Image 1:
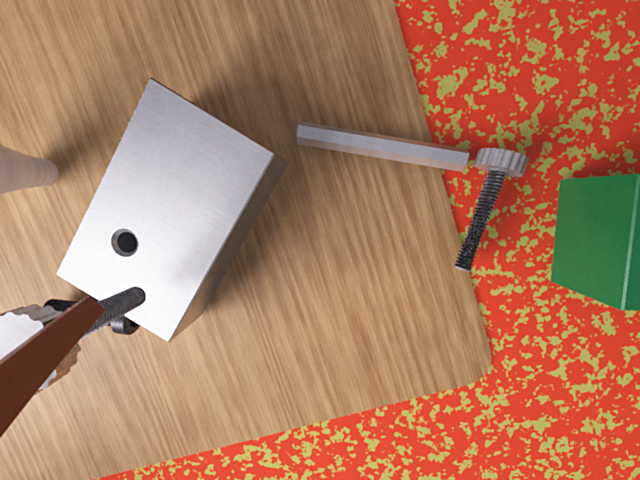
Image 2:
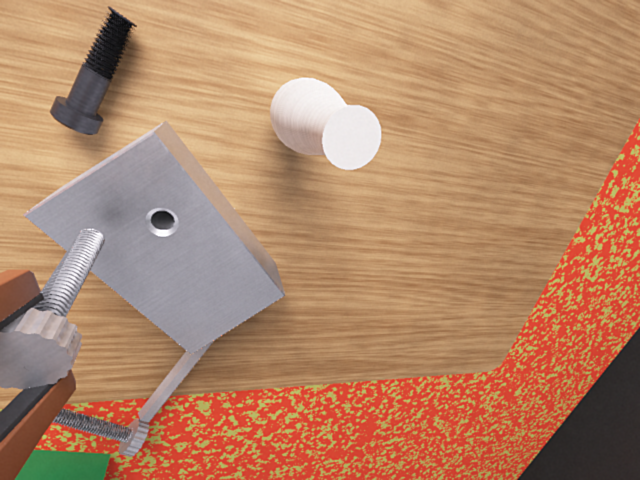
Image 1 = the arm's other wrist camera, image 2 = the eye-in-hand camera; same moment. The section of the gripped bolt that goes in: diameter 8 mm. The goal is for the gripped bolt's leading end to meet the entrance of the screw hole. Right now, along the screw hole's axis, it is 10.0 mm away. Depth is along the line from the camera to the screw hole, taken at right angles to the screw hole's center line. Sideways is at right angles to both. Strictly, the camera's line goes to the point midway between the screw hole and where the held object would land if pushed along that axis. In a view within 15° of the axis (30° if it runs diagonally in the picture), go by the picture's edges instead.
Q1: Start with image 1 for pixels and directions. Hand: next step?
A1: Swing the gripped bolt's back end 6.7 deg away from the camera, pivoting on its tip. Shift the gripped bolt 20.6 mm up in the image and 3.4 mm away from the camera. Then guide it straight in.
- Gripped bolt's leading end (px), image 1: [136, 296]
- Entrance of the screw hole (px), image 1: [124, 242]
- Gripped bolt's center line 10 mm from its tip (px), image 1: [121, 303]
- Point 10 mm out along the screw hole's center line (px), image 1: [106, 246]
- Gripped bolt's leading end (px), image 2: [91, 238]
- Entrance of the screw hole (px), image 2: [162, 222]
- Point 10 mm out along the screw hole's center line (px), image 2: [158, 233]
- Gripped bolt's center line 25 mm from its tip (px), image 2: [64, 285]
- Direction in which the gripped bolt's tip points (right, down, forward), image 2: [-0.25, -0.54, 0.81]
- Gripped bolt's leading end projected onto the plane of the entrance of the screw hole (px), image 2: [100, 226]
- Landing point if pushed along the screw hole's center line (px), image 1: [151, 288]
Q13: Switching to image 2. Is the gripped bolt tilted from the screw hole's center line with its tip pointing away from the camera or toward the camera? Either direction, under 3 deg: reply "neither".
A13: Toward
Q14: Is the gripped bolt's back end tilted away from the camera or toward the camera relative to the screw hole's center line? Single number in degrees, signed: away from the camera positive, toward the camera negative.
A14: 5.7
